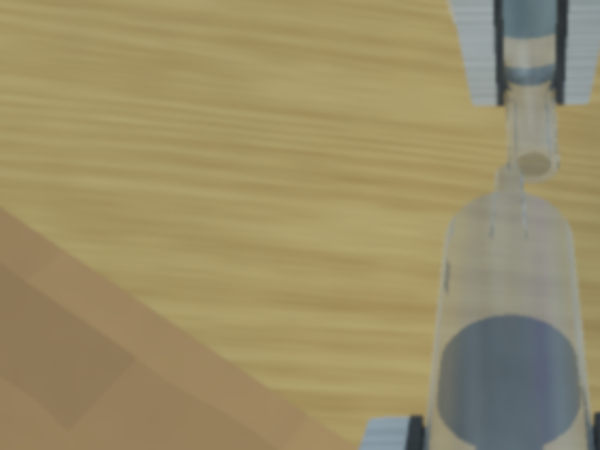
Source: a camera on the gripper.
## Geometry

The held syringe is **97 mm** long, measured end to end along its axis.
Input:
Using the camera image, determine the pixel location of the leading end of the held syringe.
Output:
[508, 175]
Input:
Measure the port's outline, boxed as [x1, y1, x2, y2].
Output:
[515, 152, 550, 177]
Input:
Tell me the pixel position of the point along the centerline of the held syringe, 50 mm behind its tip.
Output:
[509, 378]
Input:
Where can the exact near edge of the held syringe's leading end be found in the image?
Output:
[508, 164]
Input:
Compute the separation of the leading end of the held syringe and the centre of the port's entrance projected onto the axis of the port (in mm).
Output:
2.6 mm
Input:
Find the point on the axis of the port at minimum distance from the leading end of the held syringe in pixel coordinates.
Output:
[533, 175]
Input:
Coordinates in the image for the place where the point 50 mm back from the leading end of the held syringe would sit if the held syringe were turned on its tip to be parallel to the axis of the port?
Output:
[514, 439]
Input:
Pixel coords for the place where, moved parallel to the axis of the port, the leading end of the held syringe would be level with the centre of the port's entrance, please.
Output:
[508, 165]
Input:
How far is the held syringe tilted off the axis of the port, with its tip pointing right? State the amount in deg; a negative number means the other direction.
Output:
0
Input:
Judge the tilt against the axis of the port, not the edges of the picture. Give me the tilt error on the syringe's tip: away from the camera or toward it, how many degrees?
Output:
Away from the camera, 15°
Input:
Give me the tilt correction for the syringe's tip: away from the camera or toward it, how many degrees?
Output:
Toward the camera, 15°
